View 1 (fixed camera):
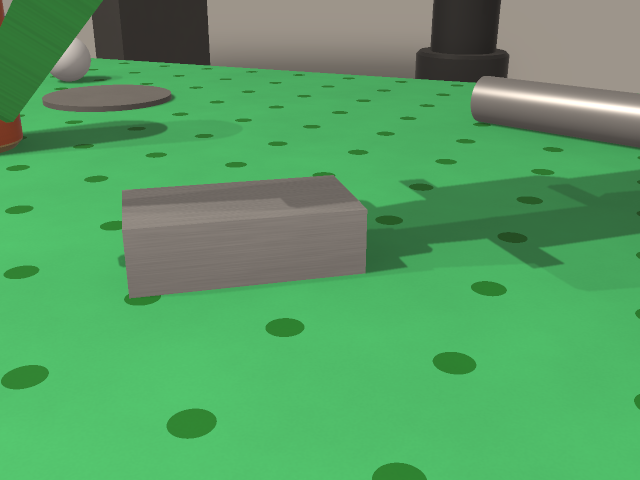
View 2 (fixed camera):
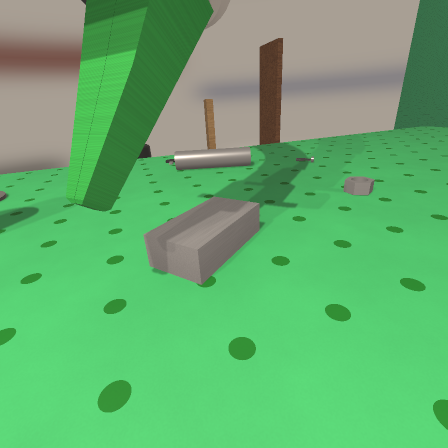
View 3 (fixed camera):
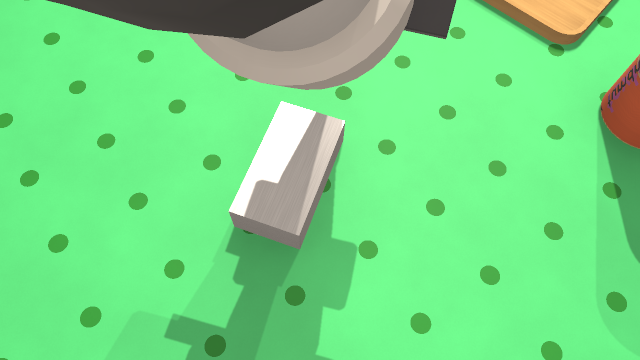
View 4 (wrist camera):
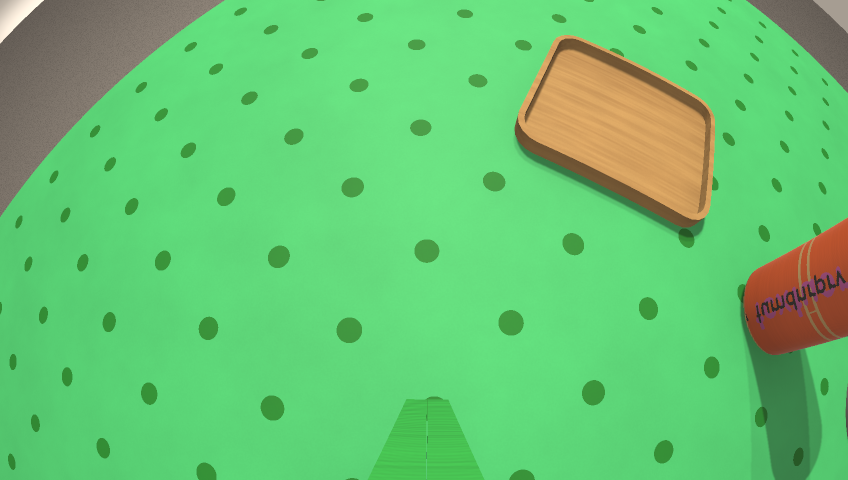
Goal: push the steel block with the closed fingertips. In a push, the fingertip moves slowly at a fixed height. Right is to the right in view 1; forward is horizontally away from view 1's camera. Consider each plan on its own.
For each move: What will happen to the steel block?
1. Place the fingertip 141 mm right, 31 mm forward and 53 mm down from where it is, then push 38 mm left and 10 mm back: It slides along with almost no turn.
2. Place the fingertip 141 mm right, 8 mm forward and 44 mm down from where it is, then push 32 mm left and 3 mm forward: It slides along with almost no turn.
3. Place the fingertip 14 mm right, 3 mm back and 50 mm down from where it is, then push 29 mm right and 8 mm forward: It slides along with almost no turn.
